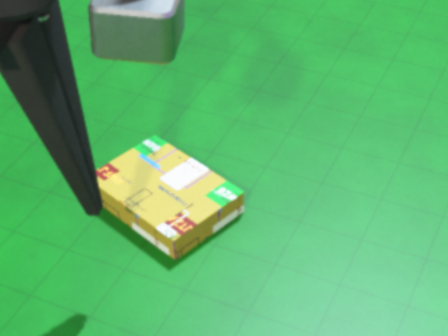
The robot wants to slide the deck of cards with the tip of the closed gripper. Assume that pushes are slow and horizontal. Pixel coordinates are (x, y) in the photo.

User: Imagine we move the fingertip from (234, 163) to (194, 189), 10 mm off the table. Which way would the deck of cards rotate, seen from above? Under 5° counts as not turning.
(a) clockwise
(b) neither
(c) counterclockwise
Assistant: a
